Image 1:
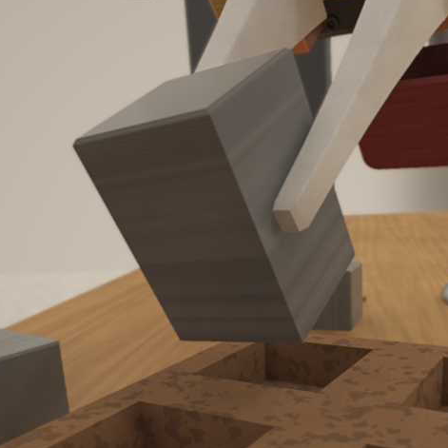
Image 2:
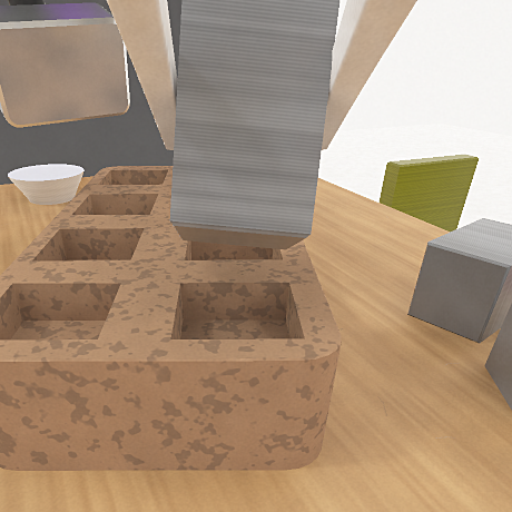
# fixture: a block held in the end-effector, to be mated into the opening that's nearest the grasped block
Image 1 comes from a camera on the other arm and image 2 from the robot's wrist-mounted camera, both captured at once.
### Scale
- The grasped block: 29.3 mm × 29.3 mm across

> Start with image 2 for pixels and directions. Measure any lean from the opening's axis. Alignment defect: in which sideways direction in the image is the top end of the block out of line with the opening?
Right

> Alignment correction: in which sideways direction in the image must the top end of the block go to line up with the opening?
Left

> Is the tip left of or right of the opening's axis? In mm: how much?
0.0 mm

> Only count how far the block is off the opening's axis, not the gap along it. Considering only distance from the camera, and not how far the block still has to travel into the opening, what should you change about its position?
Move it closer to the camera

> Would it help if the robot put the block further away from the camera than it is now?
No

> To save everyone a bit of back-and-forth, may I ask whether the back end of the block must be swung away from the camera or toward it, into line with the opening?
Toward

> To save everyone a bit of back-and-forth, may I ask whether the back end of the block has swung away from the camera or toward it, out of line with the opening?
Away
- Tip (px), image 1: (270, 299)
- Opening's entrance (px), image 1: (286, 361)
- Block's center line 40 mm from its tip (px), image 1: (193, 117)
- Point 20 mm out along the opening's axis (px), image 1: (282, 273)
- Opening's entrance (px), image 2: (236, 308)
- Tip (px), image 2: (237, 239)
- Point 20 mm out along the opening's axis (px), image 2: (237, 226)
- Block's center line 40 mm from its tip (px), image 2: (254, 46)
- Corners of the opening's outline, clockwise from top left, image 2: (180, 283), (289, 282), (304, 339), (170, 339)
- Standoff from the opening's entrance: 15.3 mm
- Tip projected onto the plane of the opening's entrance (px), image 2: (236, 298)
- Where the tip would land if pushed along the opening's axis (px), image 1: (274, 368)

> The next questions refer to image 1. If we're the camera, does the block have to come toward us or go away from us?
away from us

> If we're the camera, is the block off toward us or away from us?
toward us
